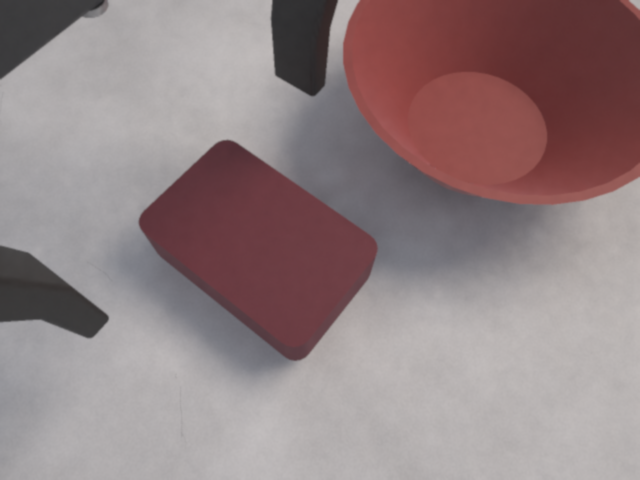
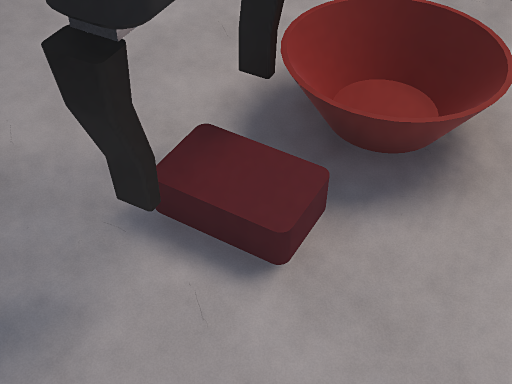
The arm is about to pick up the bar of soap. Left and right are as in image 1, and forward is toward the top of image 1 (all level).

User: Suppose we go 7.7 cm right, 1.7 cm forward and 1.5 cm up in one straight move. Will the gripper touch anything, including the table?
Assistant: No
